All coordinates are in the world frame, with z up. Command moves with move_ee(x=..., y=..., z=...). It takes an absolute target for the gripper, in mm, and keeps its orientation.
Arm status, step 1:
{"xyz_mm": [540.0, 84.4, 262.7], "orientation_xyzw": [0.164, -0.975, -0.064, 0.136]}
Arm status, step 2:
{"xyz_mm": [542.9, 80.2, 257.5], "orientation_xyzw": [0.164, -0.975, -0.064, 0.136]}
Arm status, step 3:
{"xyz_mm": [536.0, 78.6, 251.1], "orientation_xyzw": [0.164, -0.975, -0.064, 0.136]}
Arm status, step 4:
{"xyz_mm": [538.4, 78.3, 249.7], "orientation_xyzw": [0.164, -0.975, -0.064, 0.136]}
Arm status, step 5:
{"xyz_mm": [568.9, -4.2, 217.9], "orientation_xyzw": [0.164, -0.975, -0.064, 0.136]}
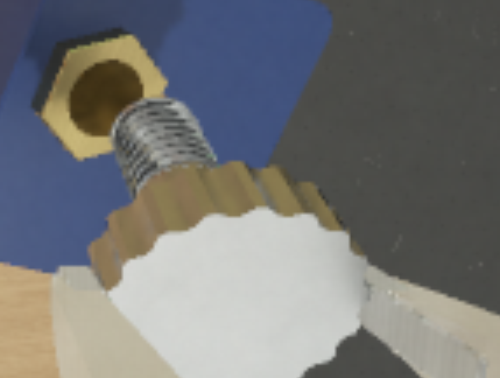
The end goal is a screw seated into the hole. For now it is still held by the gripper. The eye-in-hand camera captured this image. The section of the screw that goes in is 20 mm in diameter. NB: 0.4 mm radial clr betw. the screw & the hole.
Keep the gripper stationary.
move_ee(x=568.9, y=-4.2, z=217.9)
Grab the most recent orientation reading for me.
[0.164, -0.975, -0.064, 0.136]
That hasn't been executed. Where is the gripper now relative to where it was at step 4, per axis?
[30.5, -82.5, -31.8]
